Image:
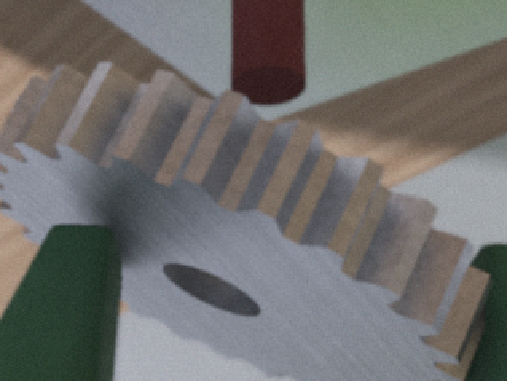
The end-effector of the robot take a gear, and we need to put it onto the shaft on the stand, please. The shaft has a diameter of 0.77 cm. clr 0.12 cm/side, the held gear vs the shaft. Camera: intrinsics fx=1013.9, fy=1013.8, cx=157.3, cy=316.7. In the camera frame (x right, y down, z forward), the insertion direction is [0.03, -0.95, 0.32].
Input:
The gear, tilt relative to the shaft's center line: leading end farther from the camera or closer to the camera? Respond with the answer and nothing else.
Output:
Closer
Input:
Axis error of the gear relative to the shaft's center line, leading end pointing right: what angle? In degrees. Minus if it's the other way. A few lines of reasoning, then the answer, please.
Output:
Leading end at [245, 220]
10 mm back along its center line: [200, 312]
If it were straight, that would be at [244, 319]
The difference has a component of 44.1 px left
At about 10.83 px/mm, that's 44.1 / 10.83 = 4.1 mm
Its back end leans asin(4.1 / 10) = 24° that way, so its leading end points right
=> 24
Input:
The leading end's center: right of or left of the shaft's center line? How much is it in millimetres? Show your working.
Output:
Leading end at [245, 220], shaft at [268, 86]
Gap along the axis ≈ 16.5 mm
Pushed straight on, it lands at [245, 69]
Its miss has a component of 22.6 px left
Scale that way ≈ 9.88 px/mm
Offset = 22.6 / 9.88 = 2.3 mm
=> Left, 2.3 mm
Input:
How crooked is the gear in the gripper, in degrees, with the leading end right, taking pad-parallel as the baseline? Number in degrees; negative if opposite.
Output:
22
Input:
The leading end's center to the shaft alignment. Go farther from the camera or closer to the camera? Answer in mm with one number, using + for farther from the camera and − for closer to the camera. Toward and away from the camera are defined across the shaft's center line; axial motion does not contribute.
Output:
3.2
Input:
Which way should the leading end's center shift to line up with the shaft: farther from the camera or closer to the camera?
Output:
Farther
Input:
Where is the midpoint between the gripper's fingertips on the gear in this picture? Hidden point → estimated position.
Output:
[290, 258]
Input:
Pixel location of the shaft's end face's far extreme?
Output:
[267, 105]
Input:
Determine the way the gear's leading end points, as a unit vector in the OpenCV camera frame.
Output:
[0.43, -0.87, 0.22]
